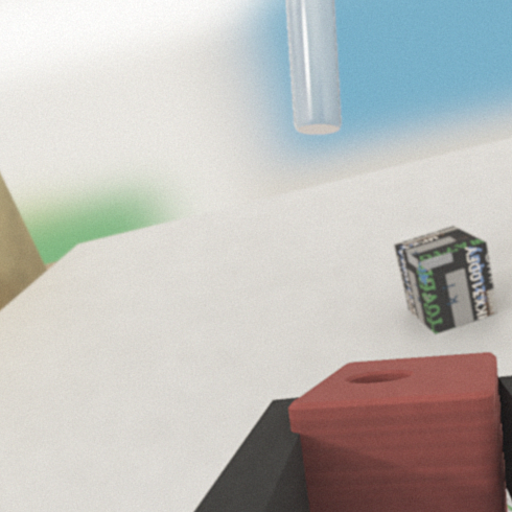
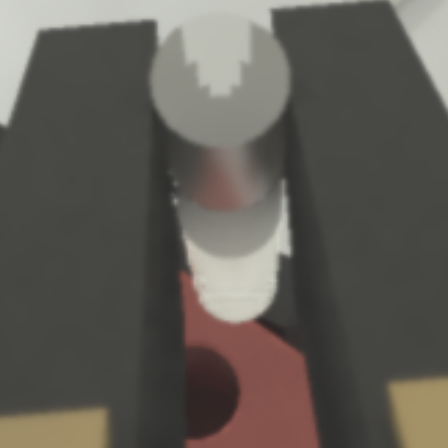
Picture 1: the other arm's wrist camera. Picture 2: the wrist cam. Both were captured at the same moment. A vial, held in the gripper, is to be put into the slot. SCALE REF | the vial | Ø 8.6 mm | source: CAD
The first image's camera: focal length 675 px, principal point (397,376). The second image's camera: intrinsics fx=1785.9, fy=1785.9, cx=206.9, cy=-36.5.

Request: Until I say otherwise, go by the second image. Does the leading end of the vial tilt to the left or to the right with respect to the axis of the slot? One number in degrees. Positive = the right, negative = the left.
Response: -1.0
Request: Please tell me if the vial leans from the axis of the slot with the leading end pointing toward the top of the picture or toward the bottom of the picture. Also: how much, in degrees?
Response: 3.5° up
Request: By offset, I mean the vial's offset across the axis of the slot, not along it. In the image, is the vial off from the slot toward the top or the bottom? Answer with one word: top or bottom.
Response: top
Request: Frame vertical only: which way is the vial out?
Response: Toward the top
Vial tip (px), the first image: (318,129)
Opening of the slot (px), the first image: (379,376)
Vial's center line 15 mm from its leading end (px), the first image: (312,43)
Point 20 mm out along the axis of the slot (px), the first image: (368,269)
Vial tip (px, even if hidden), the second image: (235,281)
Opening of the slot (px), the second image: (193,391)
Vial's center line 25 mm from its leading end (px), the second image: (232,240)
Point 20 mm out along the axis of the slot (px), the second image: (184,365)
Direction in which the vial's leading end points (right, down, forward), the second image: [0.03, 0.32, 0.95]
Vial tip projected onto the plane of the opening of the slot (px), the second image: (246,357)
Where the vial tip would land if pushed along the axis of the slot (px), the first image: (345,375)
